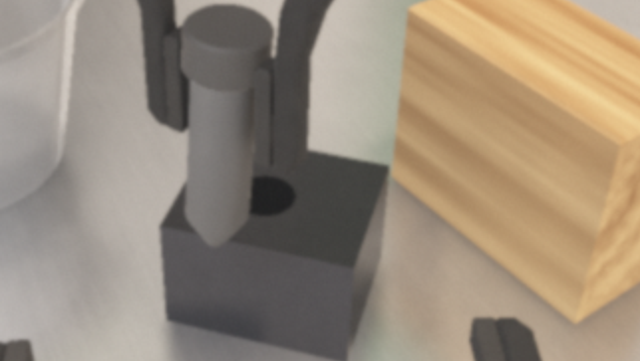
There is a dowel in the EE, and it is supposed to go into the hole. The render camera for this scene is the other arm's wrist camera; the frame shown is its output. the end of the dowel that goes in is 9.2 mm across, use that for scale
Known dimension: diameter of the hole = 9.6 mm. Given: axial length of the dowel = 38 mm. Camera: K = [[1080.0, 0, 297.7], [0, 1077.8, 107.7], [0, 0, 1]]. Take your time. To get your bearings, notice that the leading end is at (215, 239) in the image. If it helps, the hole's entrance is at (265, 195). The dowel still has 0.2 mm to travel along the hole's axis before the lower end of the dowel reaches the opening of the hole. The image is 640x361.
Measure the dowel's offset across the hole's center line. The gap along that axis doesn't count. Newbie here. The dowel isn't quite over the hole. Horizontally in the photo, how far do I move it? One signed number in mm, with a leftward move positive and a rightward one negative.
-7.6 mm

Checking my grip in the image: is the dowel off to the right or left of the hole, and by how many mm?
Left, 7.6 mm

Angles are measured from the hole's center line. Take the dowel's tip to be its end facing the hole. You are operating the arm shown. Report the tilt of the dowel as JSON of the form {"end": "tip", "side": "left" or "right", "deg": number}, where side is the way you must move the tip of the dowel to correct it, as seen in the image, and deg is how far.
{"end": "tip", "side": "right", "deg": 4}

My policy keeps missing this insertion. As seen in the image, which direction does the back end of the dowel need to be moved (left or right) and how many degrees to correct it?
Left, 4 degrees

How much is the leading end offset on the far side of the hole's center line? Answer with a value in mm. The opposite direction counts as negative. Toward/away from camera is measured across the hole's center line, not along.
-10.1

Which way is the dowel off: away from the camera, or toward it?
toward

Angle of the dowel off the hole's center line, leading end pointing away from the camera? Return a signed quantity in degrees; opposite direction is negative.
0

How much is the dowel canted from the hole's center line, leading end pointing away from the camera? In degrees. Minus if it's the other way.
0

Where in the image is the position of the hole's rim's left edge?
(234, 196)

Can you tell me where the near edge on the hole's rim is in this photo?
(265, 216)

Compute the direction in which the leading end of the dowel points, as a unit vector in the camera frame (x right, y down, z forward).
[-0.09, 0.80, 0.59]

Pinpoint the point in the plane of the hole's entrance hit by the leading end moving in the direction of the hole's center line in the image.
(215, 241)

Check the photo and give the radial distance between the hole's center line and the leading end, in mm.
12.7
